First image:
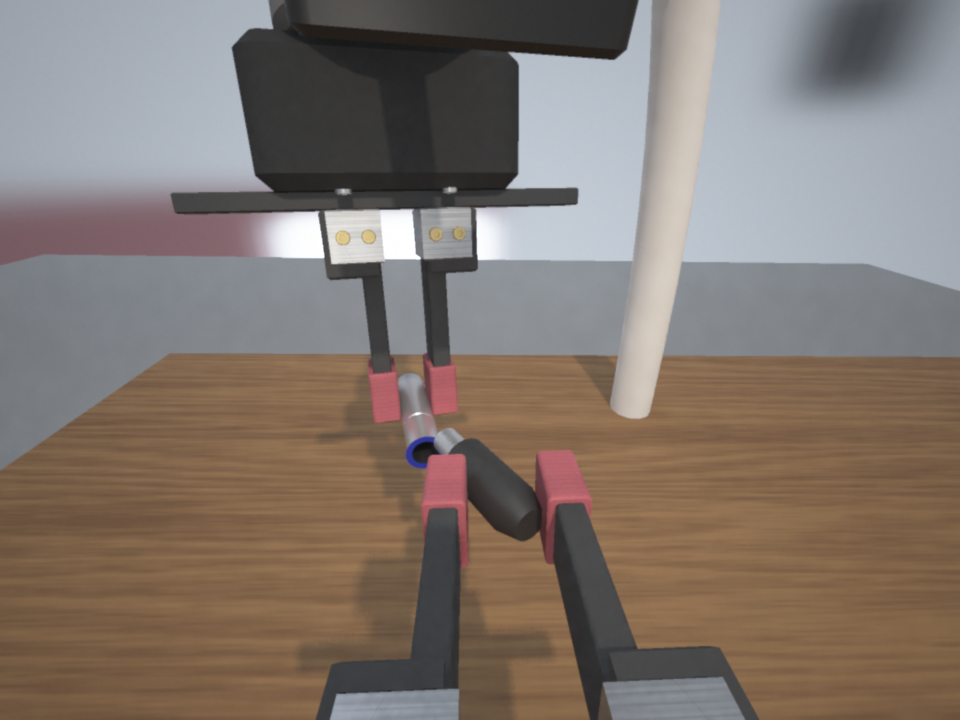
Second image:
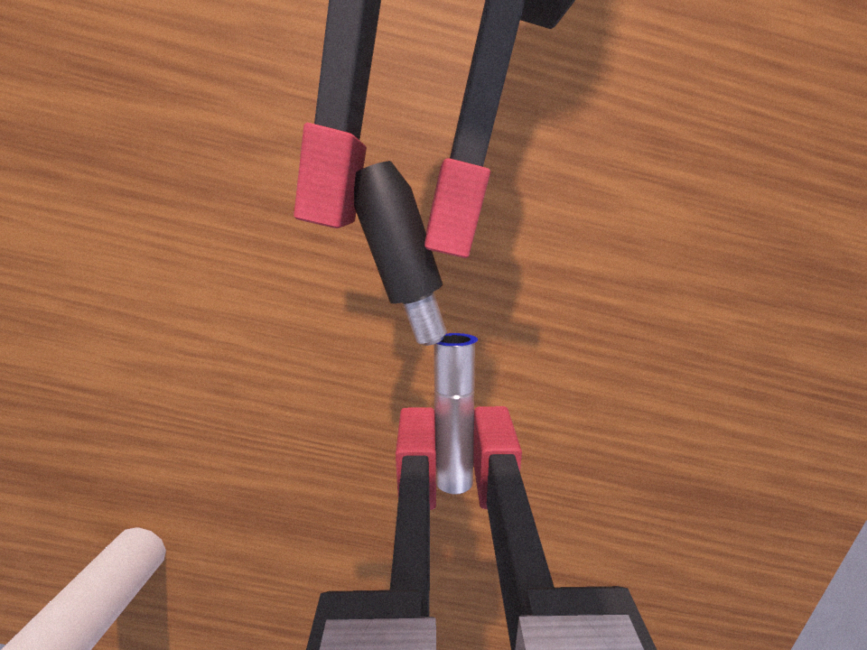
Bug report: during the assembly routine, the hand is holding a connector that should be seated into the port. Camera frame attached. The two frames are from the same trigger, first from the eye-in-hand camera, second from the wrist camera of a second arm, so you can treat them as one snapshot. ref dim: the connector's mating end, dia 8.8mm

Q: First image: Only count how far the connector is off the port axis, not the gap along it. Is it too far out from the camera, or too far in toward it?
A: Too far in toward the camera, 5.0 mm.
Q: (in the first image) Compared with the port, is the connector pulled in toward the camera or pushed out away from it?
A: Pulled in
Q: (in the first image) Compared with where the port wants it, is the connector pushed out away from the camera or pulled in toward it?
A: Pulled in
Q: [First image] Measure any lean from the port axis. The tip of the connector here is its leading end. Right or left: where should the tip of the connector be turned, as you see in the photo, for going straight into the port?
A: right
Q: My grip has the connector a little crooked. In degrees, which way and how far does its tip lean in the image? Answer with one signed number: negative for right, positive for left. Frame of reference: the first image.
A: 18°
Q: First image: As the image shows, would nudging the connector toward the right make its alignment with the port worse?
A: Yes
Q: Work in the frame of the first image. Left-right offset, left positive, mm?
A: -7.2 mm
